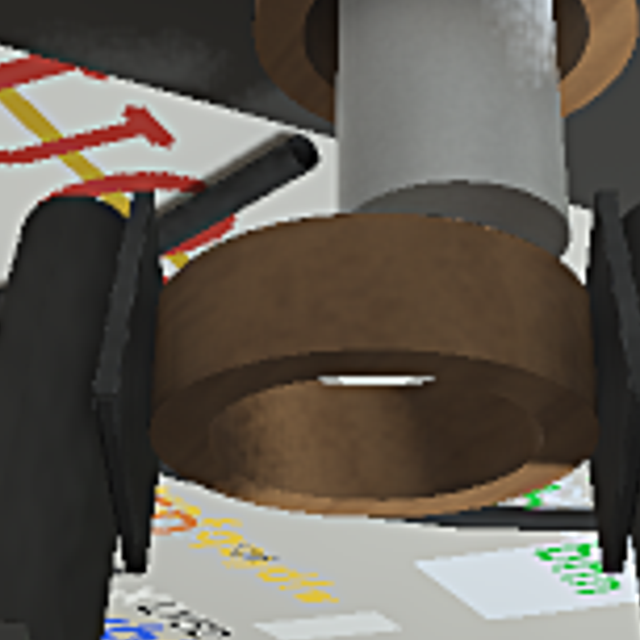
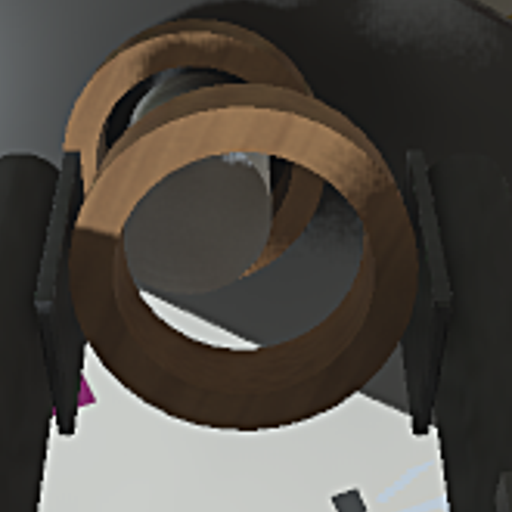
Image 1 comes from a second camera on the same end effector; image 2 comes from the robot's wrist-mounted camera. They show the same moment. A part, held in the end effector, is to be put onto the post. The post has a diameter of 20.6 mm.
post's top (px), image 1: (453, 242)
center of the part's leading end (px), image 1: (374, 319)
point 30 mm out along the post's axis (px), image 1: (462, 572)
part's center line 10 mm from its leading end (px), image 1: (374, 428)
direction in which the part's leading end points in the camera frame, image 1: [0.00, -0.85, 0.52]
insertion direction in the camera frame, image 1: [0.00, -0.85, 0.52]
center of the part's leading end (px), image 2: (243, 240)
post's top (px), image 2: (186, 215)
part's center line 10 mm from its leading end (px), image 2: (243, 273)
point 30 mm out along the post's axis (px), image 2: (170, 318)
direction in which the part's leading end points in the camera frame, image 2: [0.00, -0.27, 0.96]
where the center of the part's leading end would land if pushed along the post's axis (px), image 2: (243, 218)
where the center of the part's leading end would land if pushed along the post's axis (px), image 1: (374, 240)
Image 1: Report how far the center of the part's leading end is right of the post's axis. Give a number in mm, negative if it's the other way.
-7
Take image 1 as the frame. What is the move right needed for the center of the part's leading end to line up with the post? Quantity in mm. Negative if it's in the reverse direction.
+7
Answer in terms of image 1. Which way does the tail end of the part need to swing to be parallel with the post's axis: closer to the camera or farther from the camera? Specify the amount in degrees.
0 degrees
